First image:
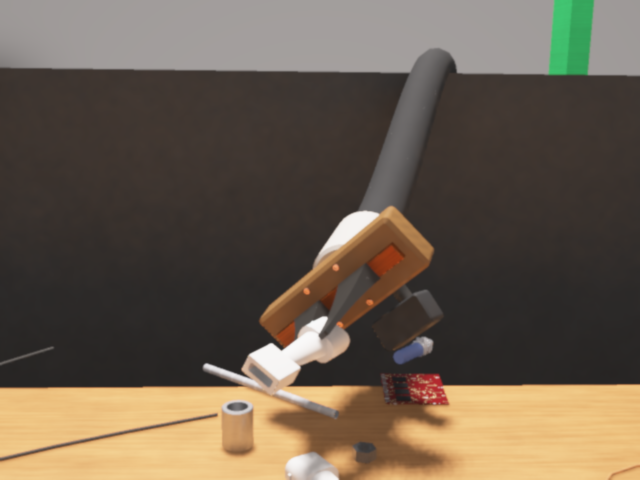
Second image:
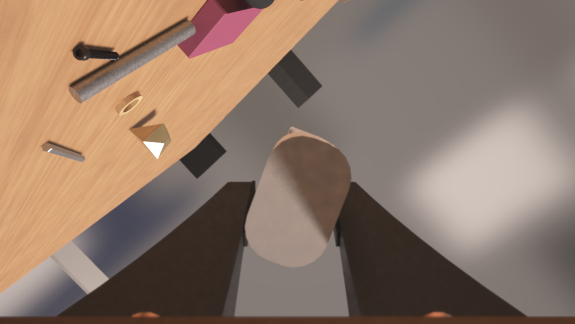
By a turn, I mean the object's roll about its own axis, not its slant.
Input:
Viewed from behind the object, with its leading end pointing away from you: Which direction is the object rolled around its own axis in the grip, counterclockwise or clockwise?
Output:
Clockwise

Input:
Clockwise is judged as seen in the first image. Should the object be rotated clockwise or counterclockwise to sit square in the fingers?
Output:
Clockwise

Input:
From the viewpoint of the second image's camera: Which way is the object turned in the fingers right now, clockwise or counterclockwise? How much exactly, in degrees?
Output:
Clockwise, 20.4°

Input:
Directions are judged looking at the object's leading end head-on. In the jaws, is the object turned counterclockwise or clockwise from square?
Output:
Counterclockwise
